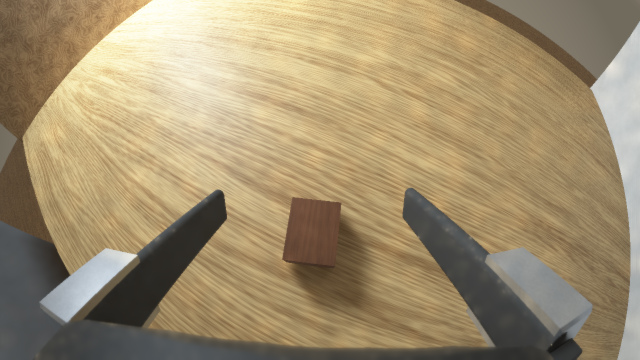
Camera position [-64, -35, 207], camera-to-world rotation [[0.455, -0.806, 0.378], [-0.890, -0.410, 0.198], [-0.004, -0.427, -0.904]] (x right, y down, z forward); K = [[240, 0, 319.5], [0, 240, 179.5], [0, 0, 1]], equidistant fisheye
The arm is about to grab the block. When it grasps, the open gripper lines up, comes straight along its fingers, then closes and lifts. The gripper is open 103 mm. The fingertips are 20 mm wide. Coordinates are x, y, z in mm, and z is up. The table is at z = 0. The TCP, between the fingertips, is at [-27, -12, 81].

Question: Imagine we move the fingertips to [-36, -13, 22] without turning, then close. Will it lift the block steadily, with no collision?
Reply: Yes

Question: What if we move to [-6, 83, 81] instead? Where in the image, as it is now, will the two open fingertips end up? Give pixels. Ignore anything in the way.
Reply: [158, 128] and [280, 118]

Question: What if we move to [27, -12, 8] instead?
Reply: [287, 182] and [397, 181]
